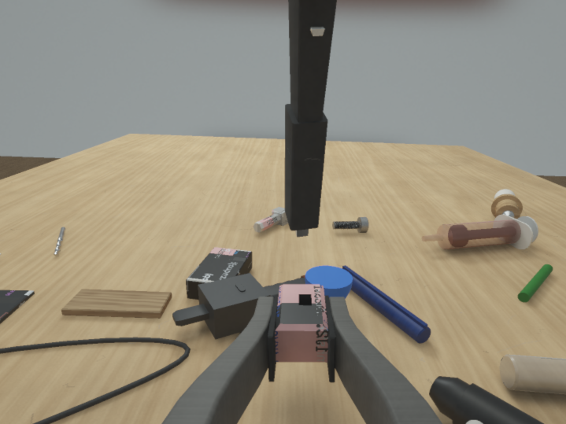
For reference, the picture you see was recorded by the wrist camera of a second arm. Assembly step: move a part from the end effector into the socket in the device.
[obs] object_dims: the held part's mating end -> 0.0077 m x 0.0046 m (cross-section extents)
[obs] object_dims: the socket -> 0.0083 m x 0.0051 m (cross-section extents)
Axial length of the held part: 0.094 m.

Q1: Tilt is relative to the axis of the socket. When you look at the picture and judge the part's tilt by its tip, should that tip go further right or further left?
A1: The tip should go further right.
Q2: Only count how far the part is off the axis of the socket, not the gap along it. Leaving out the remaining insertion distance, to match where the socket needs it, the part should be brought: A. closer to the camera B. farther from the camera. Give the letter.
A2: A
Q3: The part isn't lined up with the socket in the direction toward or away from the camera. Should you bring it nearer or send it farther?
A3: Nearer
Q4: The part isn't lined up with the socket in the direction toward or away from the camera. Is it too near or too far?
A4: Too far
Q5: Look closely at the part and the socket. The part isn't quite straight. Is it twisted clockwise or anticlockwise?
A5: anticlockwise
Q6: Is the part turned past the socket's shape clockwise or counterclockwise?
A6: counterclockwise
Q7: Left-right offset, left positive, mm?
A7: 1.9 mm
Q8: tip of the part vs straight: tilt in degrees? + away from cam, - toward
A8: +20.3°
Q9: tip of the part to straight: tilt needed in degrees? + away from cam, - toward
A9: -20.3°
